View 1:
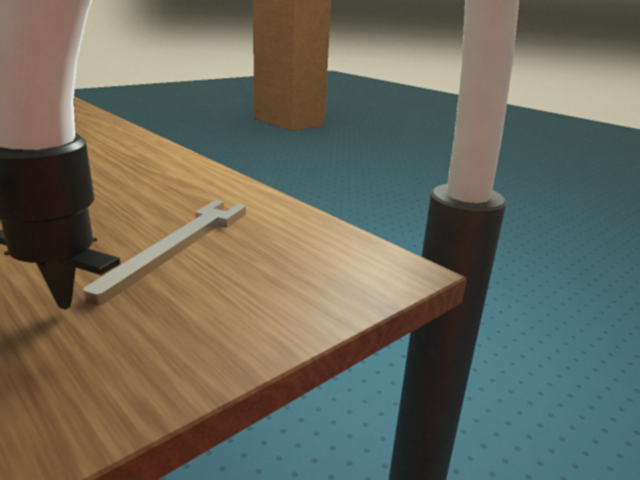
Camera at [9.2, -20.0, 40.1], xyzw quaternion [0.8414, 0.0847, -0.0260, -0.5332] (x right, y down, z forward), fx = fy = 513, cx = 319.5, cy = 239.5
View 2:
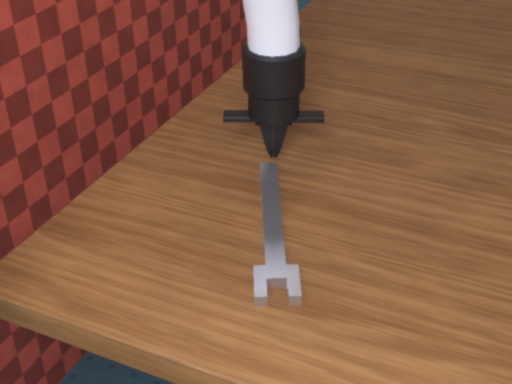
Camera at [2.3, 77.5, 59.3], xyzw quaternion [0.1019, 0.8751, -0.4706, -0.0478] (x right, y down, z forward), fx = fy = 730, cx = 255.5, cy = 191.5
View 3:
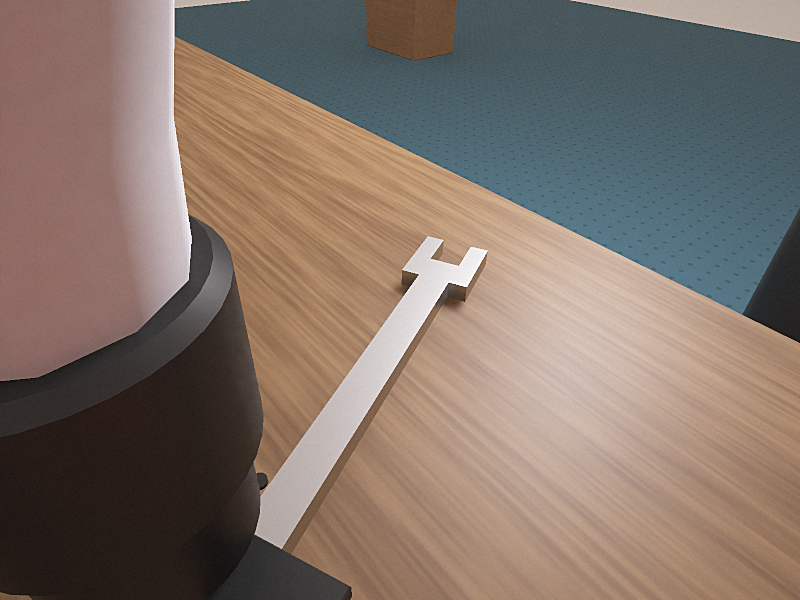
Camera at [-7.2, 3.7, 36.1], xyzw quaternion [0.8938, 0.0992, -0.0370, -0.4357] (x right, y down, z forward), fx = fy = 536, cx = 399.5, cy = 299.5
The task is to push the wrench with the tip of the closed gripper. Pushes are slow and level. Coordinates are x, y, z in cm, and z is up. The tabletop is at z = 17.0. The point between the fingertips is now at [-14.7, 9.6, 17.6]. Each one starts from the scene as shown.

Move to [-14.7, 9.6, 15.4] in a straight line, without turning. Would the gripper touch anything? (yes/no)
yes

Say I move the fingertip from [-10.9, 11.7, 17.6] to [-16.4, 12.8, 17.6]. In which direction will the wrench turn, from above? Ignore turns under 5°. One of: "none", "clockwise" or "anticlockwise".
clockwise

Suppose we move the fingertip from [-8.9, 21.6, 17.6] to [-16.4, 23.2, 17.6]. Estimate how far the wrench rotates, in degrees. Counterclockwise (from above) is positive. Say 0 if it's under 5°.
-32

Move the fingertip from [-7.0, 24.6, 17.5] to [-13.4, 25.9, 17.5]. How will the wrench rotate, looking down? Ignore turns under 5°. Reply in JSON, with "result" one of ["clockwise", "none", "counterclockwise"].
{"result": "counterclockwise"}

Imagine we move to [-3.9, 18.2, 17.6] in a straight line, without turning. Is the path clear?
No

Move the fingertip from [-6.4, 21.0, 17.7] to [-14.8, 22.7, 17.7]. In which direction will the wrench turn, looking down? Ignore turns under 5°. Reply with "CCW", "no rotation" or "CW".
CW

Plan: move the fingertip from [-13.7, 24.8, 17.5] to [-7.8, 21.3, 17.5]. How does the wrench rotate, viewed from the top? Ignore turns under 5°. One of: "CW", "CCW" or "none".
CW

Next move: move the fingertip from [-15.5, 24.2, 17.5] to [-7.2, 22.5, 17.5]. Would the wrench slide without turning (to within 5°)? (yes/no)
no

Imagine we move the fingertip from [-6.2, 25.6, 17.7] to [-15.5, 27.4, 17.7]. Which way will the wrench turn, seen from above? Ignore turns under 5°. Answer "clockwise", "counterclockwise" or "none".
counterclockwise

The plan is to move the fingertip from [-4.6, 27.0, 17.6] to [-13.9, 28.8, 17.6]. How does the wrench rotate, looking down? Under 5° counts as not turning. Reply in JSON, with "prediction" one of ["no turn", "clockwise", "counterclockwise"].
{"prediction": "counterclockwise"}

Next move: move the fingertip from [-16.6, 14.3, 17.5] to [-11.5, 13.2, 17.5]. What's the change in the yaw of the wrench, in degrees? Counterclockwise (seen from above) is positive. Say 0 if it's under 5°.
13

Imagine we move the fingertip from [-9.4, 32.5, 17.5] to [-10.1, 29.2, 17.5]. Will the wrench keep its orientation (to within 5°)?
Yes

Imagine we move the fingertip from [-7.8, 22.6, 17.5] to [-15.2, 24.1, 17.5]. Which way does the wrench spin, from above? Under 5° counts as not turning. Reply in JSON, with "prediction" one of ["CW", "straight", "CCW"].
{"prediction": "CCW"}
